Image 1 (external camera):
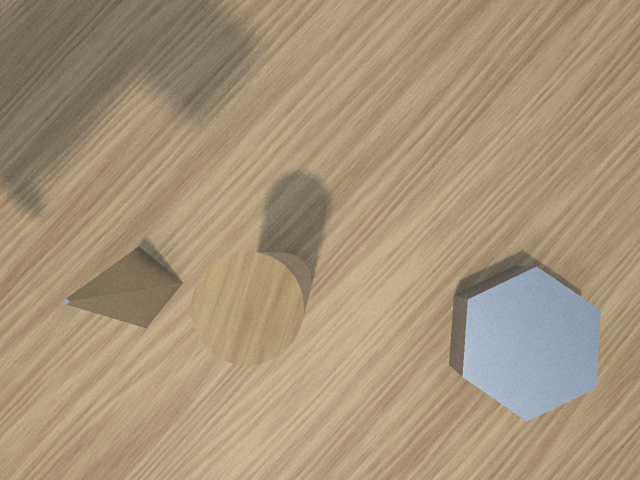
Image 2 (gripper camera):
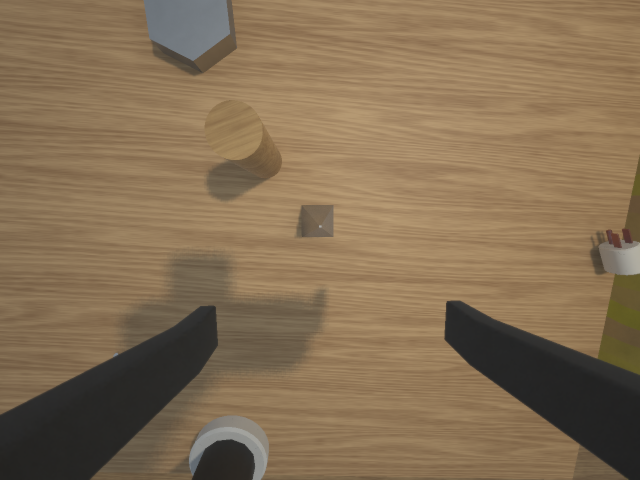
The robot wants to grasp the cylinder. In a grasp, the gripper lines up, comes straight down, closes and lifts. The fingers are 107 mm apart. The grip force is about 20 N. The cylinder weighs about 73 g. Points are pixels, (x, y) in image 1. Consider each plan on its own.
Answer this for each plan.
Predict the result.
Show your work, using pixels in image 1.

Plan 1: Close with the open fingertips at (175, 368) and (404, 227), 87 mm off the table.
Way in: clear.
The fingers overlap it by 31 mm from their tips.
Width at the pads: 37 mm
Once gripped, the pads press on it about 5° from head-on.
Weight: about 73 g
Center of mass: (270, 291), 6 mm horizontally from the middle of where it's gripped
The pads can hold that.
Answer: It's held firmly, and lifts cleanly.

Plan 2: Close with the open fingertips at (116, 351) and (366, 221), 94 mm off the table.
Way in: clear.
The fingers overlap it by 24 mm from their tips.
Width at the pads: 36 mm
Once gripped, the pads press on it head-on.
Weight: about 73 g
Center of mass: (270, 291), 8 mm horizontally from the middle of where it's gripped
The pads can hold that.
Answer: It's held firmly, and lifts cleanly.
